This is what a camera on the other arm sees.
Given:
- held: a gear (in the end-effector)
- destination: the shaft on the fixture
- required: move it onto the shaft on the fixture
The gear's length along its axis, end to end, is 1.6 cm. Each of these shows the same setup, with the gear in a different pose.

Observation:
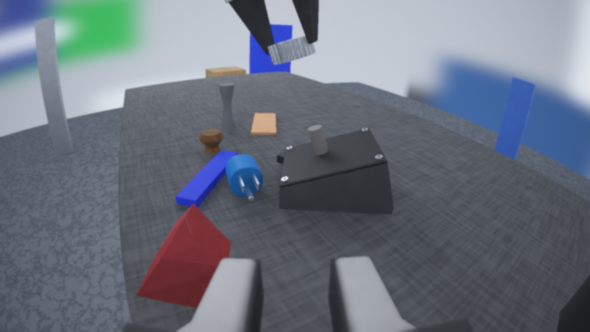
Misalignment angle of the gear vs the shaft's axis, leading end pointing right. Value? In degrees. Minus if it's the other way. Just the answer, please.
0
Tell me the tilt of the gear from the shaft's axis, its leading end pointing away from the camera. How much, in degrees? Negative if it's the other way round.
0

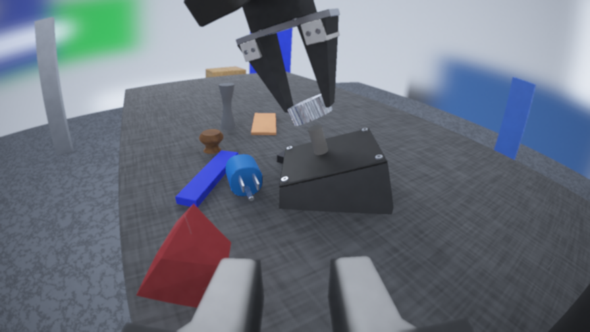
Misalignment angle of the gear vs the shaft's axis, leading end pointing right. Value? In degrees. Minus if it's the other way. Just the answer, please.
8
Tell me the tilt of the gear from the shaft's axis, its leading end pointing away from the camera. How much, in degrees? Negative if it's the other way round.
-10

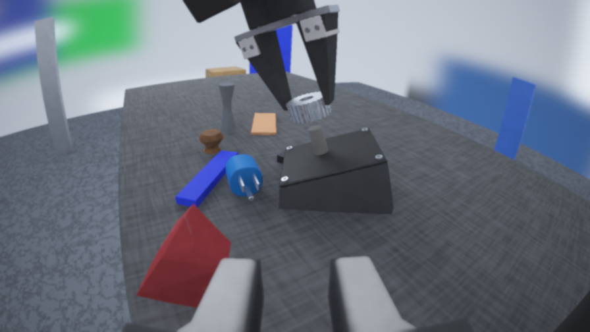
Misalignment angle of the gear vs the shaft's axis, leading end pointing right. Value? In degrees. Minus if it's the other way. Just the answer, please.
0
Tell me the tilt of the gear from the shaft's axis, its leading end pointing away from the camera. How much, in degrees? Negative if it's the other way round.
0

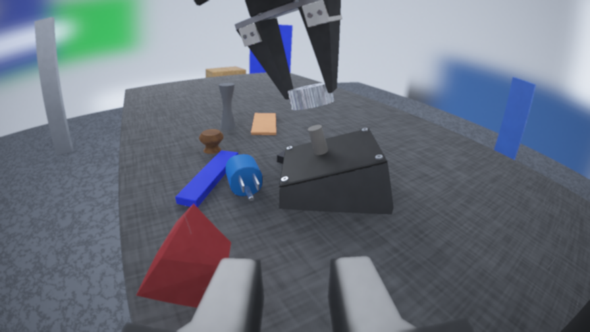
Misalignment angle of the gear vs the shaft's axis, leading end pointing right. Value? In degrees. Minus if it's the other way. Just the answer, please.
-4
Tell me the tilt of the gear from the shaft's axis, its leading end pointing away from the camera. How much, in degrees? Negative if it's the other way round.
-7

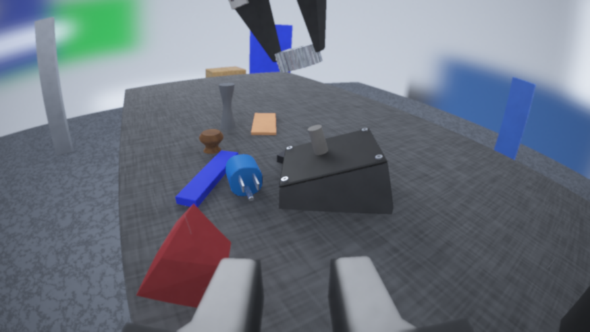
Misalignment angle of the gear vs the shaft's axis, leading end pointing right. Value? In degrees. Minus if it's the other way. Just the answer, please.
0
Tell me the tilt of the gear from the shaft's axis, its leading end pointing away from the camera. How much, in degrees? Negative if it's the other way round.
0

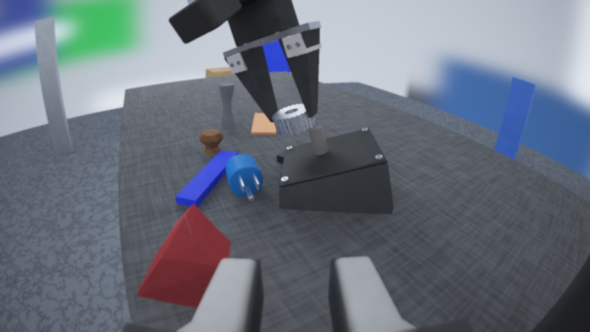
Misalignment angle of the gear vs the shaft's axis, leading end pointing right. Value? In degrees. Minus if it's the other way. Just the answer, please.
0
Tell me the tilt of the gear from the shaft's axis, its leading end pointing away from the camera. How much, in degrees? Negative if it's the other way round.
2

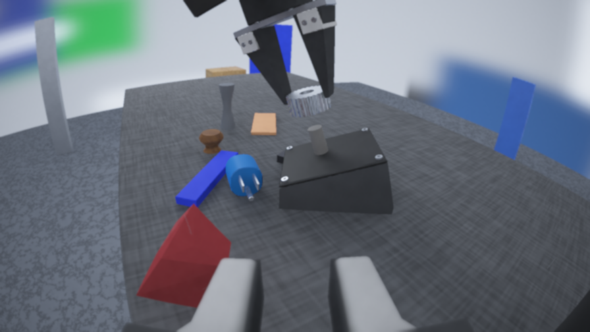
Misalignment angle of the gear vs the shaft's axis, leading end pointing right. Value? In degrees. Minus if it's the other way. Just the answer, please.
-2
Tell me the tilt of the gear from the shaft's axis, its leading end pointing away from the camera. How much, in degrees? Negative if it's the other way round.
1

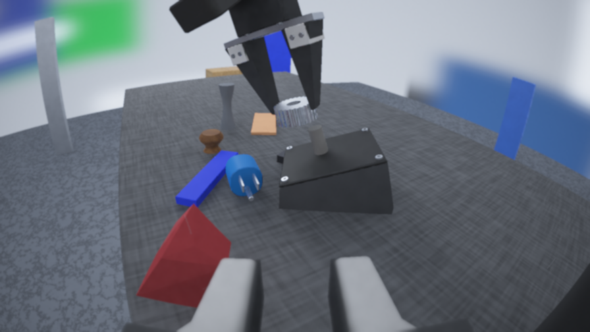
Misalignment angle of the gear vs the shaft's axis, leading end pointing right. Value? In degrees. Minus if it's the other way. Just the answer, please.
-4
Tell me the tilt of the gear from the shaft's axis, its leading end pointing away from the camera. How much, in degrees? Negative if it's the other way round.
2
